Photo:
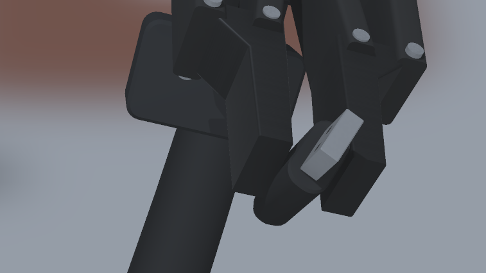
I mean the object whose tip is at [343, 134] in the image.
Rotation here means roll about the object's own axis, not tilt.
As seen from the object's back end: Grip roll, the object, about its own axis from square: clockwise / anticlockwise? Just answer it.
Anticlockwise

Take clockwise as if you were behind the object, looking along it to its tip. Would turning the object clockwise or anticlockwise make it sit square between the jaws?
Clockwise

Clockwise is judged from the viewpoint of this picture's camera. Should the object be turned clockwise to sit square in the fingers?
No
